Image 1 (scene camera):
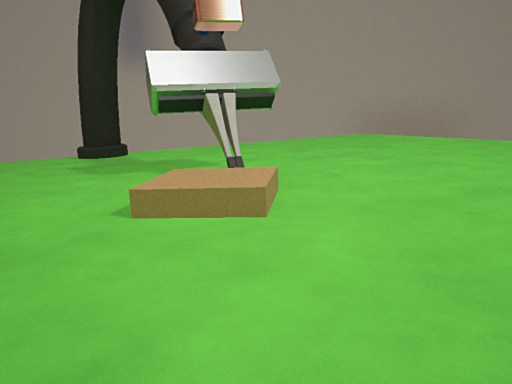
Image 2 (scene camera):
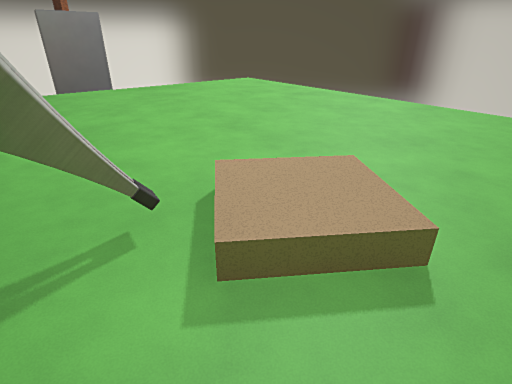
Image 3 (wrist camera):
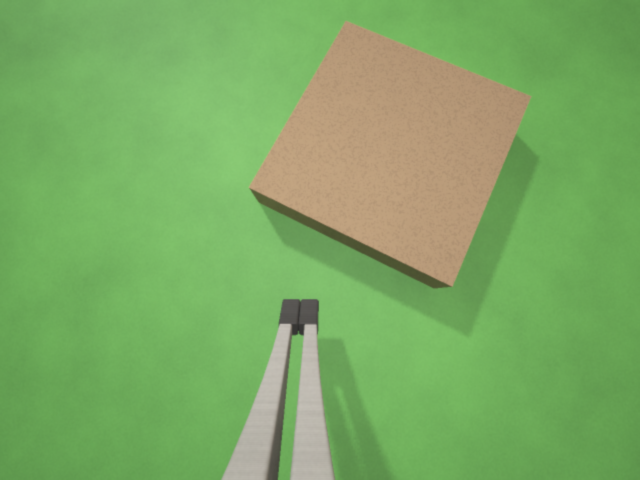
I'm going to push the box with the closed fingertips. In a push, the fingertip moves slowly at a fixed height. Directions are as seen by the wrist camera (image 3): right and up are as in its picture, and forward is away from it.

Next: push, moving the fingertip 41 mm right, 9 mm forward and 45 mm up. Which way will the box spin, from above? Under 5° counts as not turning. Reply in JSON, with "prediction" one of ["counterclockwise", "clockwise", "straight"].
{"prediction": "counterclockwise"}

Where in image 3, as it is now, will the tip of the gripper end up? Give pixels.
(388, 204)
